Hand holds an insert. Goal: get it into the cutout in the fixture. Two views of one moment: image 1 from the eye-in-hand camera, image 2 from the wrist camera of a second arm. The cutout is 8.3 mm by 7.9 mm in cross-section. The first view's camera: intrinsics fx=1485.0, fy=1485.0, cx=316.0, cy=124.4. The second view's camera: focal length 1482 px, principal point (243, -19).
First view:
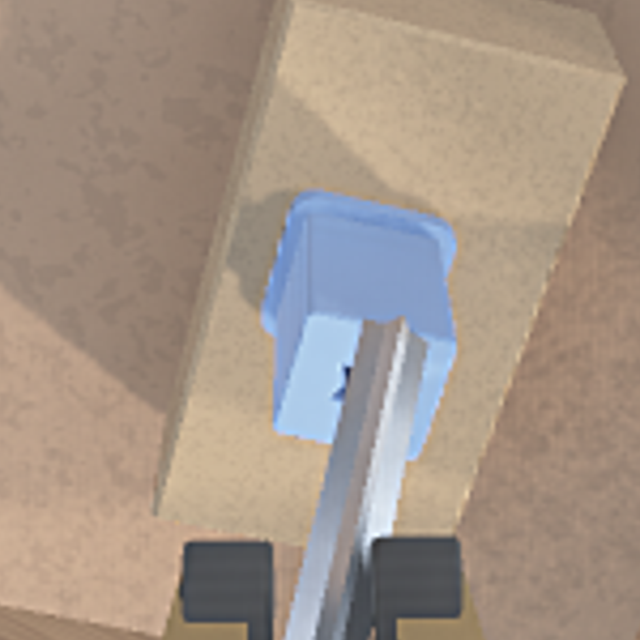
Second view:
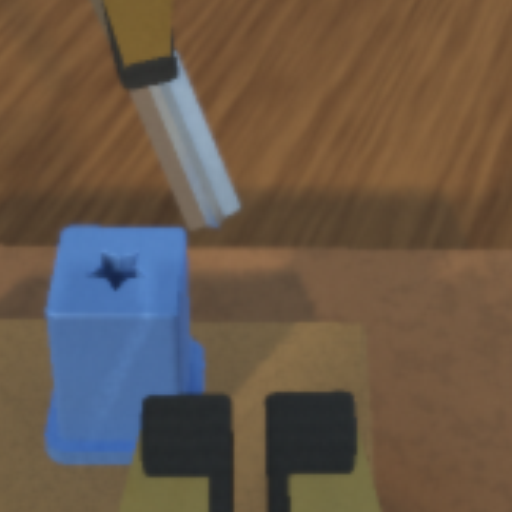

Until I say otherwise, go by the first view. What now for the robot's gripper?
Tilt the insert's back end 13° right and 16° towards the camera, pivoting on its tip. Twist it 16° clockwise, as seen from its back end. Move the insert 3.8 mm left and 13.1 mm away from the camera. Then guide it straight in.
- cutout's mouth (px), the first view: (363, 388)
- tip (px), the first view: (393, 334)
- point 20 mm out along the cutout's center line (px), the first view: (369, 498)
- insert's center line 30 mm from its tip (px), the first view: (340, 573)
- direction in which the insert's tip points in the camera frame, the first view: [0.21, -0.65, 0.73]
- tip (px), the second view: (214, 217)
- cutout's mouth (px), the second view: (118, 268)
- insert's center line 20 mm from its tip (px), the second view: (162, 93)
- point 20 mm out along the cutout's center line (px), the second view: (109, 153)
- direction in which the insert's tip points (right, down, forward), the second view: [0.34, 0.87, 0.35]
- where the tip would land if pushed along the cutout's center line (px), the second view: (215, 266)
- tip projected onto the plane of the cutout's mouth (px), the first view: (389, 292)
